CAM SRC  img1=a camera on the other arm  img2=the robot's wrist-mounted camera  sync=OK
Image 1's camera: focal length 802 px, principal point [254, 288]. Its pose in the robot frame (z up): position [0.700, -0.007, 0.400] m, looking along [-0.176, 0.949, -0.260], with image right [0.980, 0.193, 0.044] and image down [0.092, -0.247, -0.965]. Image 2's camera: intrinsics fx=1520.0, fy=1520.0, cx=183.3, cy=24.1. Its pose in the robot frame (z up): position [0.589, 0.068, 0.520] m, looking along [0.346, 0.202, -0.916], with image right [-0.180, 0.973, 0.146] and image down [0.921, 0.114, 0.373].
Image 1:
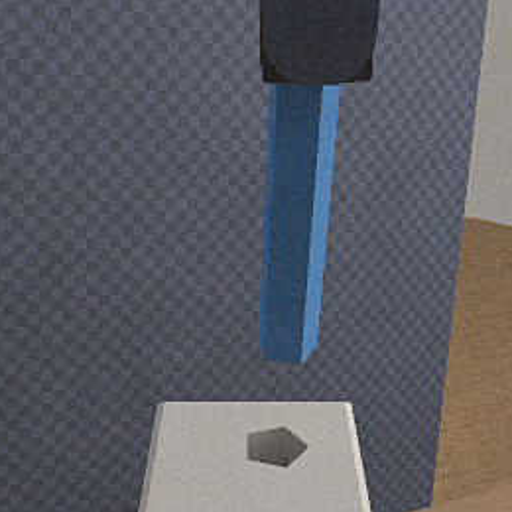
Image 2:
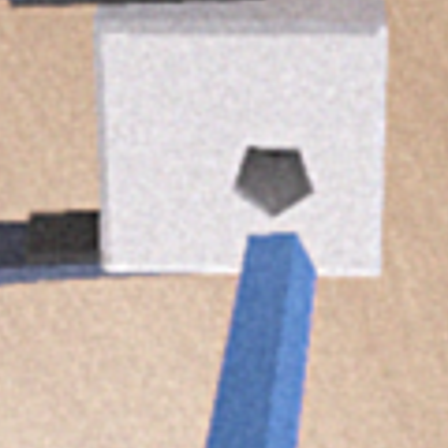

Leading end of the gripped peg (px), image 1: [286, 347]
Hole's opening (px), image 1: [274, 446]
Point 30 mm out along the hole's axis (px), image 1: [277, 301]
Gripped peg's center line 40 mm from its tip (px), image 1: [300, 123]
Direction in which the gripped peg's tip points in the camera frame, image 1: [-0.03, 0.85, 0.52]
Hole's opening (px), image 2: [272, 179]
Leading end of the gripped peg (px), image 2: [276, 261]
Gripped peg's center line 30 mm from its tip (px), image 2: [253, 401]
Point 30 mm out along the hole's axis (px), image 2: [268, 286]
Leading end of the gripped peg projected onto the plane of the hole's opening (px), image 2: [278, 190]
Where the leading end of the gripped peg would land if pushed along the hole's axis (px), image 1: [284, 443]
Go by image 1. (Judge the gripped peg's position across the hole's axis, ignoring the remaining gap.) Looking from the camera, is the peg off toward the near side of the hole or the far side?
Far side
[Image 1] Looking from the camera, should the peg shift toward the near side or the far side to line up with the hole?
Near side
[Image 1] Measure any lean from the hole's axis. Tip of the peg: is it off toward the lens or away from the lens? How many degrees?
Away from the lens, 4°
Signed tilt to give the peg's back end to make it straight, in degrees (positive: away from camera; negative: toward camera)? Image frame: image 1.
+4°
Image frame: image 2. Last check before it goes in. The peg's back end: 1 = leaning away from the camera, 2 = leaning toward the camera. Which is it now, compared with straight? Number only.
1
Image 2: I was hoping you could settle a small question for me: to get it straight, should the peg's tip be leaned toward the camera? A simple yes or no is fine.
No
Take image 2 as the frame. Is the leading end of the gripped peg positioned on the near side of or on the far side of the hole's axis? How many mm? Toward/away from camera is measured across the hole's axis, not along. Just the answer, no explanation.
Far side, 1.7 mm
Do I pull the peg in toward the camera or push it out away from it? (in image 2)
Pull it in toward the camera, 1.7 mm.
